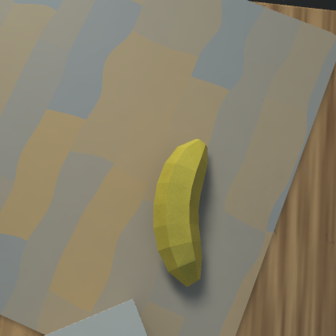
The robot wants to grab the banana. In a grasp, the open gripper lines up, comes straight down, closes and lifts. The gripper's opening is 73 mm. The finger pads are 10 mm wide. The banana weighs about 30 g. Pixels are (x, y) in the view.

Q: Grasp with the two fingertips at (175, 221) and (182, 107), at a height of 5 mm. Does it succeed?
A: No
